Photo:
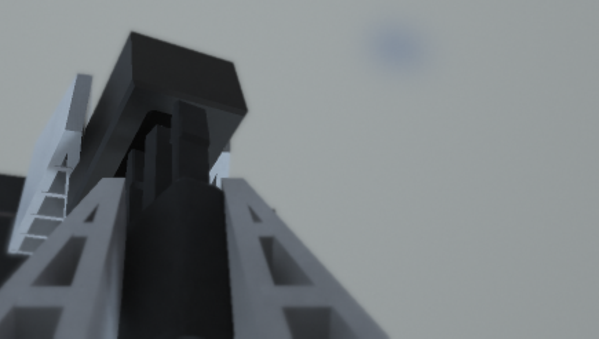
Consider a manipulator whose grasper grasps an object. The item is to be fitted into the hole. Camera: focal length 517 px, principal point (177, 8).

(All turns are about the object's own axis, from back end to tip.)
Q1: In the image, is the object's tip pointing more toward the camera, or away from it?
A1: Away

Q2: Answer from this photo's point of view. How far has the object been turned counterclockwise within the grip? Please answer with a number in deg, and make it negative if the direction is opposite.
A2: -30
